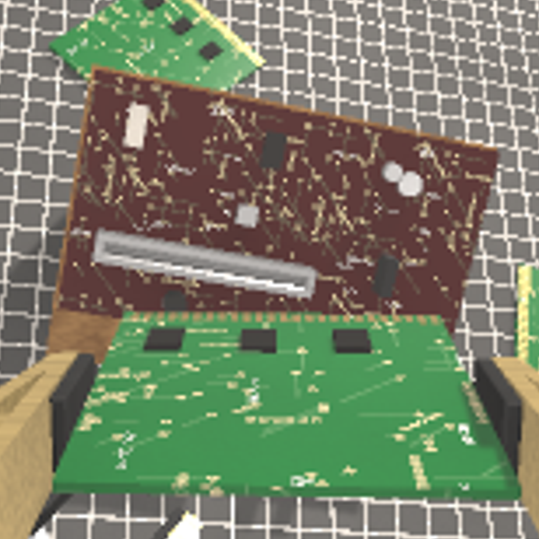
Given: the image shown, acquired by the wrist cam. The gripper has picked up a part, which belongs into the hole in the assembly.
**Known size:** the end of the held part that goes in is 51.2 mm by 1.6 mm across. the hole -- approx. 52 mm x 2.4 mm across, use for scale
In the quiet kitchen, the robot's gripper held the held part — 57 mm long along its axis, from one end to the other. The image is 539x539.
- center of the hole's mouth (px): (206, 266)
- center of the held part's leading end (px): (281, 317)
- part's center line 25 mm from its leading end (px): (282, 377)
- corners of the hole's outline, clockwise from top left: (105, 244), (306, 279), (304, 288), (104, 253)
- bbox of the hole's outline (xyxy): [104, 244, 306, 288]
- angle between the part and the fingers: 5°
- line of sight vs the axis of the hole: 13°
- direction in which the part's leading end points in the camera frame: [0.04, -0.35, 0.94]

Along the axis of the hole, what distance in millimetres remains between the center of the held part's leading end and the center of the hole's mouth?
Unclear when looking along the axis: probably 74 to 100 mm. A look from the side would settle it.
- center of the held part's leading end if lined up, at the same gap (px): (266, 371)
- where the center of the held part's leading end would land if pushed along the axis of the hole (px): (216, 231)
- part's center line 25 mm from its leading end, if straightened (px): (313, 360)

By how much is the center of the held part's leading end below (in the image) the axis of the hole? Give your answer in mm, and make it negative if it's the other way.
-9

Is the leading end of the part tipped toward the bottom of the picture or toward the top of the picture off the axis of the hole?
up

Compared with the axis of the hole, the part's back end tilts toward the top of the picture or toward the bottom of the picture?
down

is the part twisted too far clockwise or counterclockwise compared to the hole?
counterclockwise

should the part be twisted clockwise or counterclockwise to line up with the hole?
clockwise

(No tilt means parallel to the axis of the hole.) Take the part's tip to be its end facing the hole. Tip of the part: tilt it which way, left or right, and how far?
10° to the left

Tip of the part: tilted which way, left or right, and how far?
10° to the right
